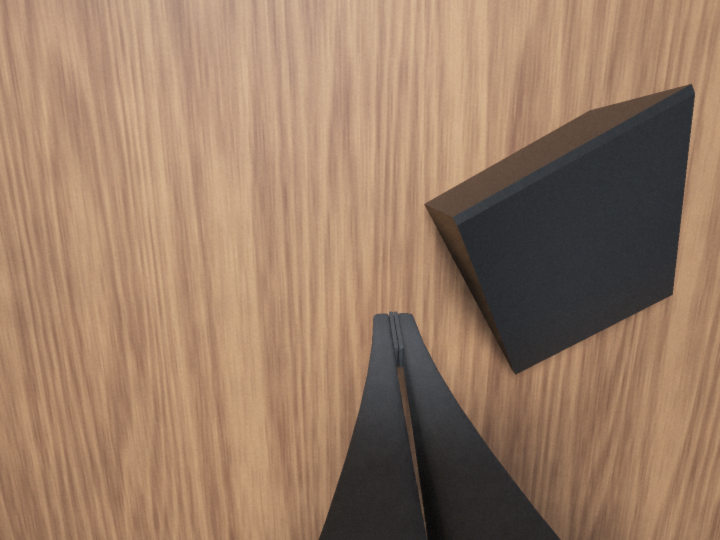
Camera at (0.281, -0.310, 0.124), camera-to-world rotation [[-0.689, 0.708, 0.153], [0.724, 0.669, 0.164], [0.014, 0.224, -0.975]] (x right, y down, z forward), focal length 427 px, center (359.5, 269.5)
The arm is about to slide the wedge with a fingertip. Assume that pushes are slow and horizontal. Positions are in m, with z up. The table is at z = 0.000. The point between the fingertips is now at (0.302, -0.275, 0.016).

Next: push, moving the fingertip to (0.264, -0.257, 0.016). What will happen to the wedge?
It slides, and turns counterclockwise by about 15° (seen from above).
